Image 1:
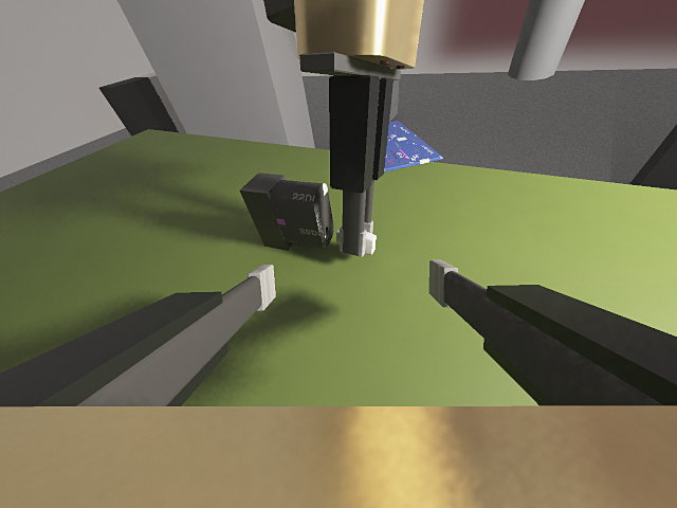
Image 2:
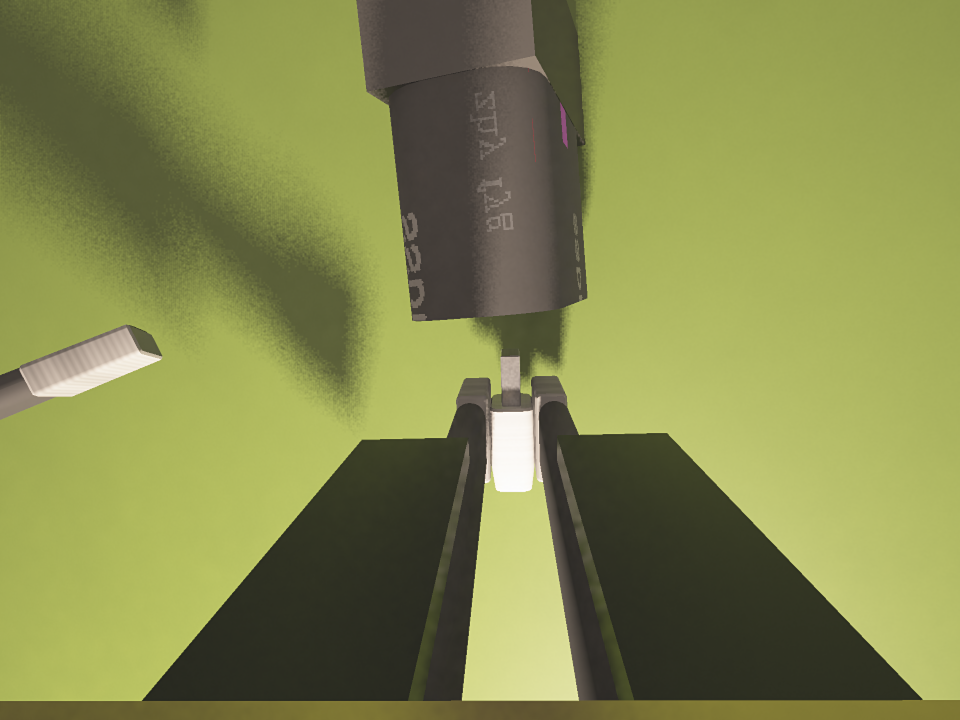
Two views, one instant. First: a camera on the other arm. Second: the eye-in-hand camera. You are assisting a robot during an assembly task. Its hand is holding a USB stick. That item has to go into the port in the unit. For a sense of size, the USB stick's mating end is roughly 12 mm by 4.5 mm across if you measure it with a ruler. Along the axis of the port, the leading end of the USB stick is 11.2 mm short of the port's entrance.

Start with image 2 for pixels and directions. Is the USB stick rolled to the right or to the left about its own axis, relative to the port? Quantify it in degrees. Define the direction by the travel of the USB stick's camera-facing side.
right, 14 degrees

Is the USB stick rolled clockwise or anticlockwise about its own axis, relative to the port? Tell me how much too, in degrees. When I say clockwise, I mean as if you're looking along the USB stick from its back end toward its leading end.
clockwise, 14 degrees

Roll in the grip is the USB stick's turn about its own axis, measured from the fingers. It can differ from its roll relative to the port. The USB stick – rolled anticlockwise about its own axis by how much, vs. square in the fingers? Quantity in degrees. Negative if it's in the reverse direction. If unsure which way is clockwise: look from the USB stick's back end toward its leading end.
0

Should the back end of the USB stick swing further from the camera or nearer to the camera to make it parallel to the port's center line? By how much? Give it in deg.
nearer, 2 degrees

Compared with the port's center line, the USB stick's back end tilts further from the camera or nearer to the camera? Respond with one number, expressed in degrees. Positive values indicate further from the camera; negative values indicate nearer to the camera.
2

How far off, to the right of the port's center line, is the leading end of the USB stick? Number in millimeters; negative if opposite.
-4

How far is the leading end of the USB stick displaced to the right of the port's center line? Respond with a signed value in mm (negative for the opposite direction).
-4

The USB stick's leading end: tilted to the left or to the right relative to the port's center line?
right

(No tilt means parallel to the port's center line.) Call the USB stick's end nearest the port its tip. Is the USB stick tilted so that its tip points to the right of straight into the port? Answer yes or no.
yes
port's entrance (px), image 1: [327, 232]
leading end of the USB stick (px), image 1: [337, 236]
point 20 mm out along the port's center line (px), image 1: [348, 236]
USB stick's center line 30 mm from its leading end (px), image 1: [371, 244]
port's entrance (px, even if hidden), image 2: [523, 304]
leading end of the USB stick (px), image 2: [510, 352]
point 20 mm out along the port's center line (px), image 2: [530, 386]
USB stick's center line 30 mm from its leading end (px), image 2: [513, 471]
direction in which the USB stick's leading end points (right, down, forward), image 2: [-0.04, -0.99, -0.16]
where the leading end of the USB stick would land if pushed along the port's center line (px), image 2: [505, 305]
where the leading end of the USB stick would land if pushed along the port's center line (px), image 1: [325, 234]

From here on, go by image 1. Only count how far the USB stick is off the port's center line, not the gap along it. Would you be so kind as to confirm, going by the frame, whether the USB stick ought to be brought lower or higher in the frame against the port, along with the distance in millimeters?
Higher, 2 mm

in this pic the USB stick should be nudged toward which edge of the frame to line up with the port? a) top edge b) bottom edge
a
